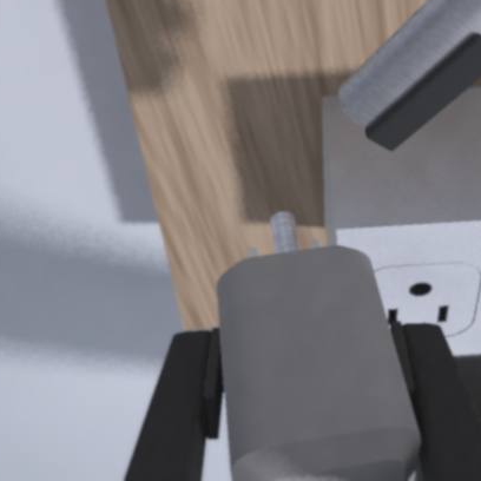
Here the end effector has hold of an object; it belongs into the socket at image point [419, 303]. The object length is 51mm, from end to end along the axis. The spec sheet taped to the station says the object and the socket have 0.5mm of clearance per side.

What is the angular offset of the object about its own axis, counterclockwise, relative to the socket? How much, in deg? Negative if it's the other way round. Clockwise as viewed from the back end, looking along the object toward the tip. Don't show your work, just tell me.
-1

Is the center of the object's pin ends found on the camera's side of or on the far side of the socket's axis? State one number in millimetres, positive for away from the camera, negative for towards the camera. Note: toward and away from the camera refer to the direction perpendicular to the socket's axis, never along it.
-42.5

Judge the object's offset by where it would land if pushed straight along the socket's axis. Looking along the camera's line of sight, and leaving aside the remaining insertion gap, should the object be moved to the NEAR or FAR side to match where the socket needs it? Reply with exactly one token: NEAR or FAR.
FAR

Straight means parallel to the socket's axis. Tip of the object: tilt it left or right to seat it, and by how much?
Right by 6°

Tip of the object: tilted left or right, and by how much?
Left by 6°
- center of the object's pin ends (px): [283, 236]
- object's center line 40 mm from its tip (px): [317, 436]
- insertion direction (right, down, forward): [-0.04, -0.60, 0.80]
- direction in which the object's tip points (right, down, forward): [-0.15, -0.61, 0.78]

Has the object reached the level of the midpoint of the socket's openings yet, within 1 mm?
no
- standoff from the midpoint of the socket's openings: 8.8 mm
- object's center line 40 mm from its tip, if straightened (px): [290, 438]
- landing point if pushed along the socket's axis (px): [281, 203]
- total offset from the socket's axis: 50.9 mm
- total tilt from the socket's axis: 6°
